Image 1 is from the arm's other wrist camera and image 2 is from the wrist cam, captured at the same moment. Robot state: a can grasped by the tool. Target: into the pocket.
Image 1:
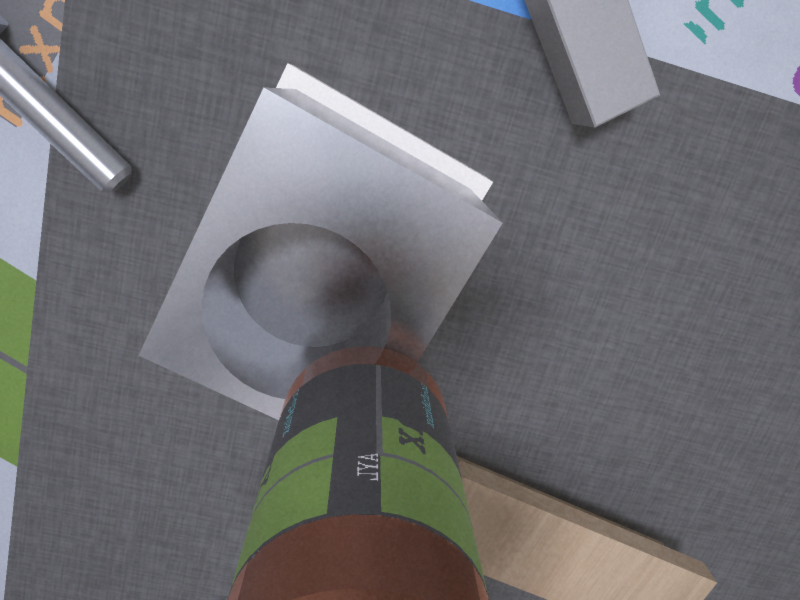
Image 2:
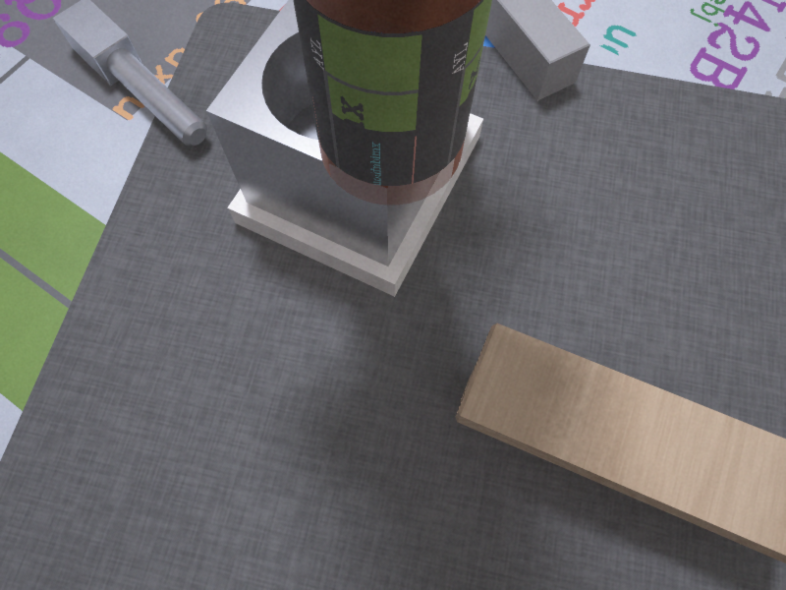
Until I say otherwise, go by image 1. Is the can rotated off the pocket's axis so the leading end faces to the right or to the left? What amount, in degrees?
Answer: left, 1 degree
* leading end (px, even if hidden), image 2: (391,146)
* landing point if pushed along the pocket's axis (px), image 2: (391,150)
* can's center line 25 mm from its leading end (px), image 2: (391,91)
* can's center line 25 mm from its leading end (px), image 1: (363,473)
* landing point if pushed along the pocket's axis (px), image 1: (364,413)
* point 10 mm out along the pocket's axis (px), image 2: (332,57)
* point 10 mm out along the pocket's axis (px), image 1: (291,330)
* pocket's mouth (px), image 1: (297,316)
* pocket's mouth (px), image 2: (335,79)
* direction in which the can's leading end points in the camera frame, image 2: [-0.01, 0.36, 0.93]

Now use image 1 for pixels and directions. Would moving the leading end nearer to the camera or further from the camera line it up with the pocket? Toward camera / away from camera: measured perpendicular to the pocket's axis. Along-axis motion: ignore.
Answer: nearer
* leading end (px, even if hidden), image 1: (364,418)

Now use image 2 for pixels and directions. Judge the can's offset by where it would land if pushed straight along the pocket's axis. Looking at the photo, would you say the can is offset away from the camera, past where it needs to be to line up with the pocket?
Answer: No

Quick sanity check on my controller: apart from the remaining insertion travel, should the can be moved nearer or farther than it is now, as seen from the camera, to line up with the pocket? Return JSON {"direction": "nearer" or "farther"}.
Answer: {"direction": "farther"}
